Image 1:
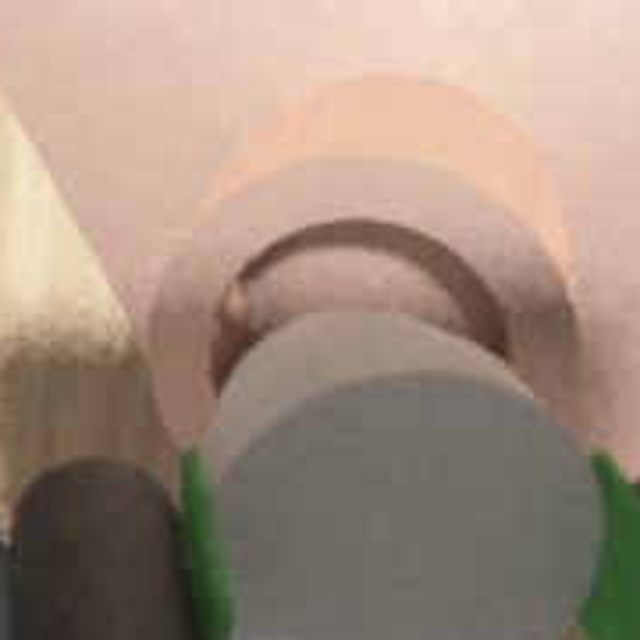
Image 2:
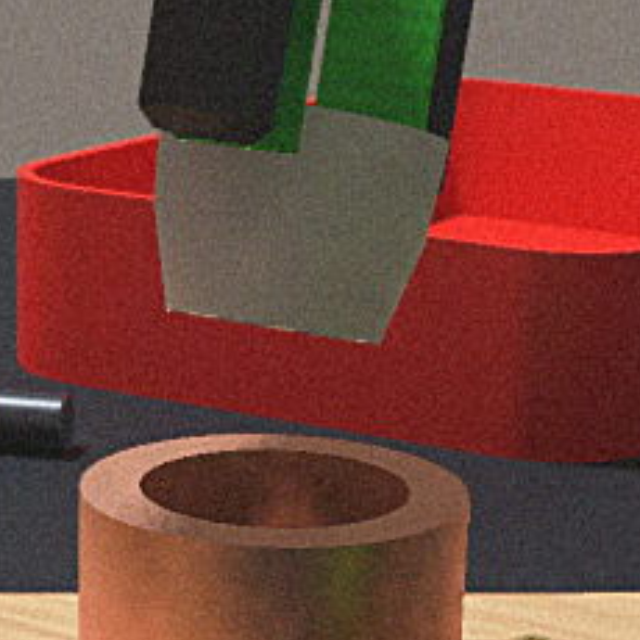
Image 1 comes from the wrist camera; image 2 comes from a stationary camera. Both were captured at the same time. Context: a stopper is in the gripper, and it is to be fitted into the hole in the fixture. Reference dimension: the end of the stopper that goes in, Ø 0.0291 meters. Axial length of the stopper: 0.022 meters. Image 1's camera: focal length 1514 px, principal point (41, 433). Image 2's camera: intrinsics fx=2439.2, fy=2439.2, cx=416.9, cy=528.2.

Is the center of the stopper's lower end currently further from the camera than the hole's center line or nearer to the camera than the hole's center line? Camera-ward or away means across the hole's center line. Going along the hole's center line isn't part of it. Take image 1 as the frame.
nearer
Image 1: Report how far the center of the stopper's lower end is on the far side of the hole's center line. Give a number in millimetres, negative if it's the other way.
-1
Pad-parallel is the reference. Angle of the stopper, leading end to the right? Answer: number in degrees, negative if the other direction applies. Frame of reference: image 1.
0.0
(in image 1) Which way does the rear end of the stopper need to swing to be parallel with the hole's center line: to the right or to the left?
left
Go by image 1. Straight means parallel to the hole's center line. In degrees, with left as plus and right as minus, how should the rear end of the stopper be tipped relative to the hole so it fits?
+15.6°
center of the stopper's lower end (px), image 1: (344, 426)
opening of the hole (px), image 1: (355, 361)
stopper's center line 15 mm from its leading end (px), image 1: (379, 509)
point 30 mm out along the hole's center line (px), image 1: (327, 499)
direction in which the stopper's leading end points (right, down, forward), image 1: [-0.01, -0.45, 0.90]
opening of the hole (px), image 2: (275, 486)
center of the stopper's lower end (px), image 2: (273, 327)
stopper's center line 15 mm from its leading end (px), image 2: (295, 187)
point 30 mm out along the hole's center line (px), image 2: (284, 213)
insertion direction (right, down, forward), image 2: [-0.05, 0.95, 0.30]
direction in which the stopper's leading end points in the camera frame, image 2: [-0.16, 0.99, 0.06]
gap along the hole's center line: 18 mm
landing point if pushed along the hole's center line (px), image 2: (268, 484)
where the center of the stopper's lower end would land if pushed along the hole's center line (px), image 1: (358, 353)
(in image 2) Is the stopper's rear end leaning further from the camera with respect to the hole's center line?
yes
